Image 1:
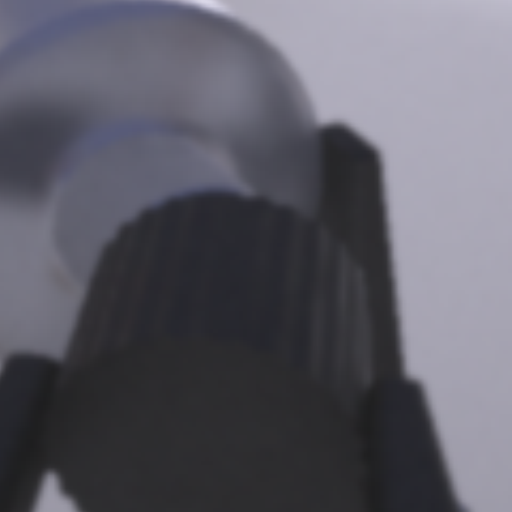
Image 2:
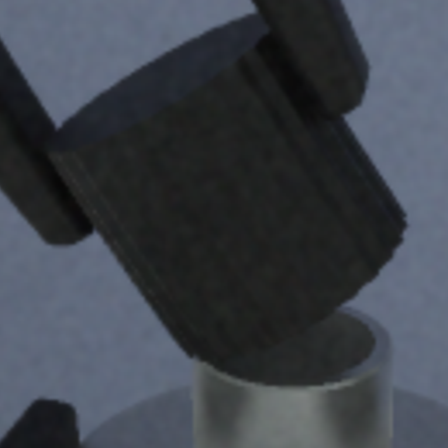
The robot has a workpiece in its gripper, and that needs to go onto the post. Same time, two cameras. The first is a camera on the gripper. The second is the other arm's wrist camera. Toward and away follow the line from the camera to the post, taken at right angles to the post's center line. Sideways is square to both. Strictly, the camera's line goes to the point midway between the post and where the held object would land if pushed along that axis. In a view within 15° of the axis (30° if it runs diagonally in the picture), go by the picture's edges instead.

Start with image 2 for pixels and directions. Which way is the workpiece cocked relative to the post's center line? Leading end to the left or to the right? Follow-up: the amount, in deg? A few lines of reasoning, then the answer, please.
Leading end at x=291, y=278
20 mm back along its center line: x=183, y=117
If it were straight, that would be at x=291, y=92
The difference has a component of 108.4 px to the left
At about 10.44 px/mm, that's 108.4 / 10.44 = 10.4 mm
Its rear end leans asin(10.4 / 20) = 31° that way, so its leading end points to the right
So: right, 31°
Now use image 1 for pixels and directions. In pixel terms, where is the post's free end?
x=198, y=276
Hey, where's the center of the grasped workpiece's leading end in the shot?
x=229, y=305
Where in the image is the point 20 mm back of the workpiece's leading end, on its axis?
x=207, y=429
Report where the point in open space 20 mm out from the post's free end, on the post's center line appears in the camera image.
x=293, y=371
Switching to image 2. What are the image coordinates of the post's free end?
x=291, y=339
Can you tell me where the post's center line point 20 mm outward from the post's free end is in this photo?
x=291, y=161
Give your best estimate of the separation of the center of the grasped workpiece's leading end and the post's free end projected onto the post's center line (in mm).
7.0 mm
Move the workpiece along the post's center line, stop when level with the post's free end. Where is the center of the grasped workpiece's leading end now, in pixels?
x=291, y=338
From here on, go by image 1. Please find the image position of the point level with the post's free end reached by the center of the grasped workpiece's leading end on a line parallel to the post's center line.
x=198, y=274
